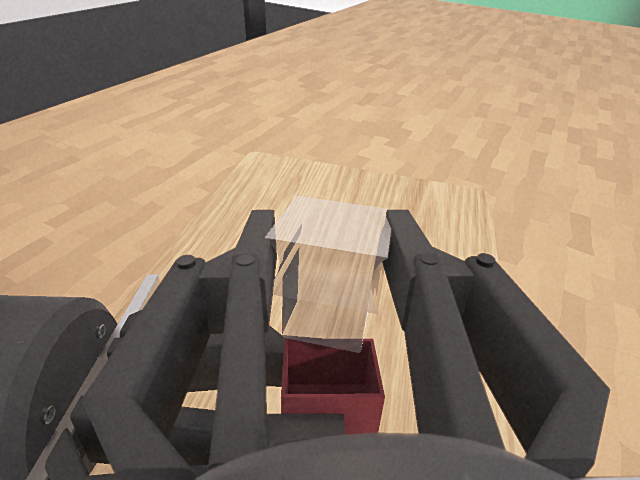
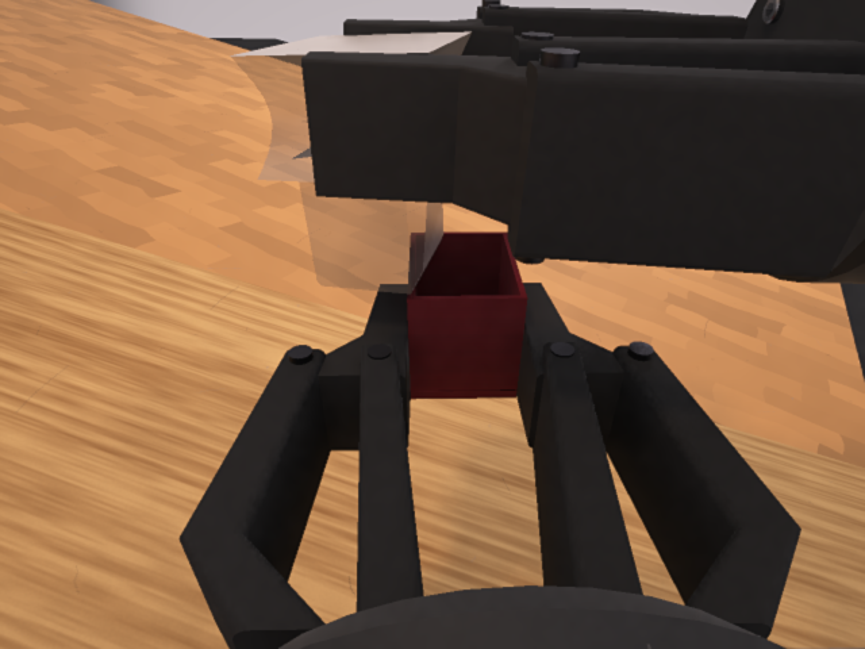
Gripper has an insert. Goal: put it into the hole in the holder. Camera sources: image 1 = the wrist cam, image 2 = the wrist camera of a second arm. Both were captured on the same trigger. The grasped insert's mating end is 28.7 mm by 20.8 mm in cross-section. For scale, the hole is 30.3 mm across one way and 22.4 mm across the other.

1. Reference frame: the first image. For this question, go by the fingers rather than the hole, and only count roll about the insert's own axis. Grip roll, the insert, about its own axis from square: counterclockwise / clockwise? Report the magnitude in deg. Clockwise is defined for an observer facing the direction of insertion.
Clockwise, 15°
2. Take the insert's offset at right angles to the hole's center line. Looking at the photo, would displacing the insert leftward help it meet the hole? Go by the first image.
No
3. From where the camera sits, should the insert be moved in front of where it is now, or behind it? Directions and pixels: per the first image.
in front
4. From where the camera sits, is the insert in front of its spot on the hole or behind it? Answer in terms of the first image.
behind
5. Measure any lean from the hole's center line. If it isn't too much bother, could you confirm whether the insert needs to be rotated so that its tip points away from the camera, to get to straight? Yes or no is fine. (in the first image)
Yes
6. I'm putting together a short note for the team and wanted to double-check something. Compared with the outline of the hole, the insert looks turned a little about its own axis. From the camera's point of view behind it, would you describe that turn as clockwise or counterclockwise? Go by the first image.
Clockwise
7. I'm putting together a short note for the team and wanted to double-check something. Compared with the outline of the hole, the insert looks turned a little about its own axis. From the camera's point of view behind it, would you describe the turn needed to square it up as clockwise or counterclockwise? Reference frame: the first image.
Counterclockwise
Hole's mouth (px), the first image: (331, 365)
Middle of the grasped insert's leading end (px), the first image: (326, 326)
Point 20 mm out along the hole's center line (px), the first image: (334, 321)
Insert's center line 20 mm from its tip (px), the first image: (330, 283)
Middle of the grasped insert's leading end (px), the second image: (385, 261)
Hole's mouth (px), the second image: (462, 261)
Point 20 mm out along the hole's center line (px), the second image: (465, 176)
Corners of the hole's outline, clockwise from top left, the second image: (415, 234), (502, 233), (520, 295), (413, 296)
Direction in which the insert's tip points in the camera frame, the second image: [0.04, 0.84, 0.55]
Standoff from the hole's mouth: 1 mm
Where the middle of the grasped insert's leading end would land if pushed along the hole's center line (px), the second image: (386, 263)
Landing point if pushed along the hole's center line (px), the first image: (326, 328)
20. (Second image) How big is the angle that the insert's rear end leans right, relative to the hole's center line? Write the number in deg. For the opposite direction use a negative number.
-2
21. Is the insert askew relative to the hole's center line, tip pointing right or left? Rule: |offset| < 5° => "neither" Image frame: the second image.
neither
